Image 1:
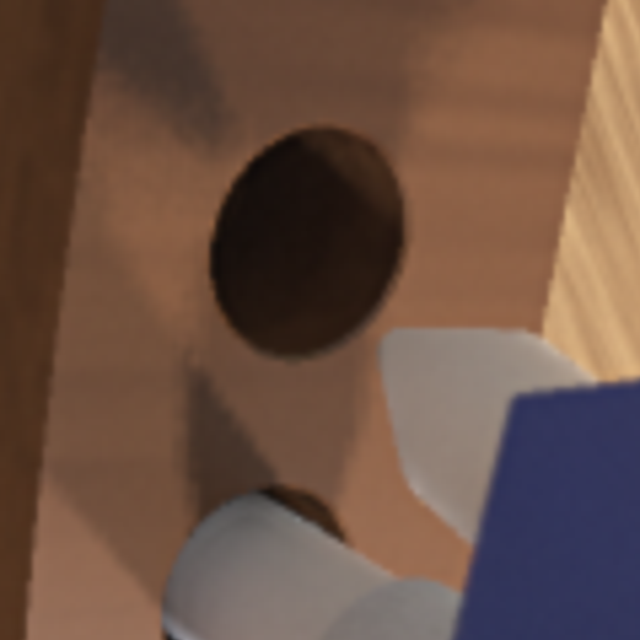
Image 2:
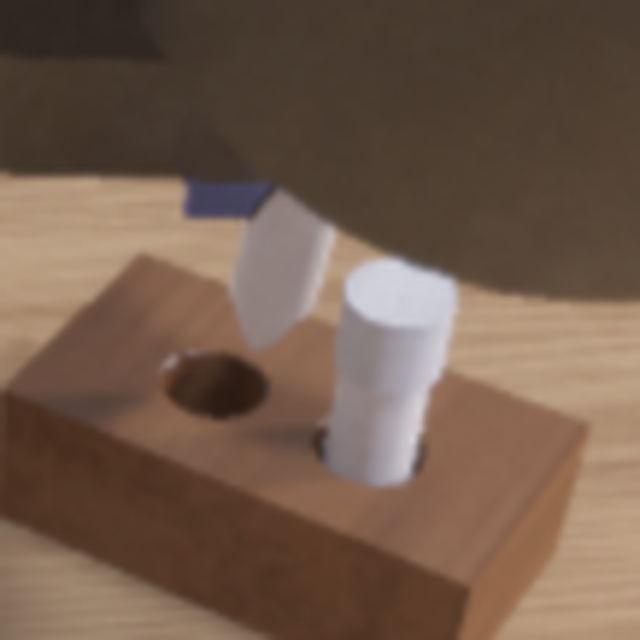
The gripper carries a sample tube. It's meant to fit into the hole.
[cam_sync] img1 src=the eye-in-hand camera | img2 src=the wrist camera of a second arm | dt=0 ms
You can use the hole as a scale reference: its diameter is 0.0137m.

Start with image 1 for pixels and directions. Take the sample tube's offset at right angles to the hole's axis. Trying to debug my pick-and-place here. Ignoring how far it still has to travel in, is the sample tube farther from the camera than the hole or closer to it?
Farther
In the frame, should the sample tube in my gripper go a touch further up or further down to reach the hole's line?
up
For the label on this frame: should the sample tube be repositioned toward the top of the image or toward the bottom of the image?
Top
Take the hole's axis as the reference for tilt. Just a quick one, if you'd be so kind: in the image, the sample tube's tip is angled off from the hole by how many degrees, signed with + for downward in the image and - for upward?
-9°
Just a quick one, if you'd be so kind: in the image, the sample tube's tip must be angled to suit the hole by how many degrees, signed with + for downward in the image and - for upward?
+9°
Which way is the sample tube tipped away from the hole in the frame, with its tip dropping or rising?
rising
